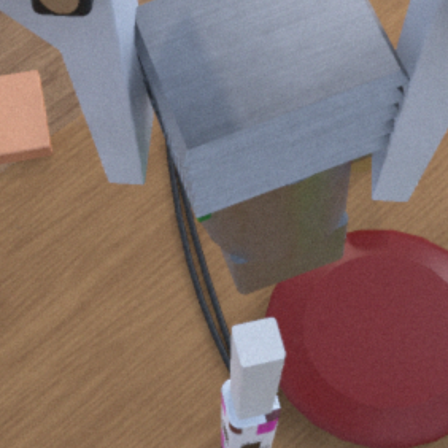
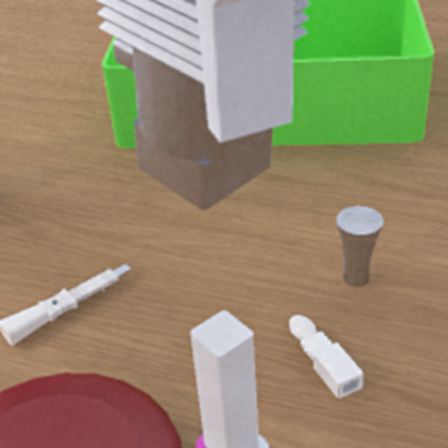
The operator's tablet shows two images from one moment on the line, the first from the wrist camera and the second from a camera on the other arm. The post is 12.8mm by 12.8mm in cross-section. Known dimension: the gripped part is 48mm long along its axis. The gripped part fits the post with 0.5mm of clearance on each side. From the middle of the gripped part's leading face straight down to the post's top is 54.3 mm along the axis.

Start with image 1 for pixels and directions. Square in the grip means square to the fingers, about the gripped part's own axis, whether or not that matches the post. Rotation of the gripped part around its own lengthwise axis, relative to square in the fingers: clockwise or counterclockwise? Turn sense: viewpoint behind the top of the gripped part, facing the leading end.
Counterclockwise
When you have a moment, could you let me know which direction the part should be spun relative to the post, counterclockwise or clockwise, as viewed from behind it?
Clockwise
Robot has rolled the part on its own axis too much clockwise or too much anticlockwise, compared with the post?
anticlockwise
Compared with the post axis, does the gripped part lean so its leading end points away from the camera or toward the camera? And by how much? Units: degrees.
Away, 2.1 degrees
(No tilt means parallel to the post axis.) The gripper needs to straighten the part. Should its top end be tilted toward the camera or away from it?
away
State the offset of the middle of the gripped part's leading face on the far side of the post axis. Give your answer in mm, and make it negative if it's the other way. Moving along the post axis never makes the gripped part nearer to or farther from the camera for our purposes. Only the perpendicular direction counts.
0.4
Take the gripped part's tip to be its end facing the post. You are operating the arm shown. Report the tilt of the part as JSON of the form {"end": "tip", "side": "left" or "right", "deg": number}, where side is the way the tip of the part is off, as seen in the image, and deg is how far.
{"end": "tip", "side": "right", "deg": 5.9}
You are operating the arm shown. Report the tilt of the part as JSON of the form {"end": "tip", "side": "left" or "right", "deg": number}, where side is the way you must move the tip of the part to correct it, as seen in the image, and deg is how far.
{"end": "tip", "side": "left", "deg": 5.9}
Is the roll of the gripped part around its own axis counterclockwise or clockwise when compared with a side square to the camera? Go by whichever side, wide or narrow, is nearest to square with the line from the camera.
Counterclockwise
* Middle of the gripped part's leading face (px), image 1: (273, 231)
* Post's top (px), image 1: (258, 341)
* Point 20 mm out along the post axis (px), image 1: (262, 309)
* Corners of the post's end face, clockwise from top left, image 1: (230, 326), (274, 316), (286, 357), (241, 367)
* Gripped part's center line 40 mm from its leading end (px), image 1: (263, 80)
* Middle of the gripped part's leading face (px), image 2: (204, 166)
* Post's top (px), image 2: (221, 332)
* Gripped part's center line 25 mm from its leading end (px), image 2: (202, 70)
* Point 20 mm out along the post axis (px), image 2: (216, 278)
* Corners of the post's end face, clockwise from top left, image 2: (188, 332), (224, 309), (254, 333), (218, 358)
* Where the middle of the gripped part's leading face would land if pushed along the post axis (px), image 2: (220, 333)
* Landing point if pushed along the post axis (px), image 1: (259, 340)
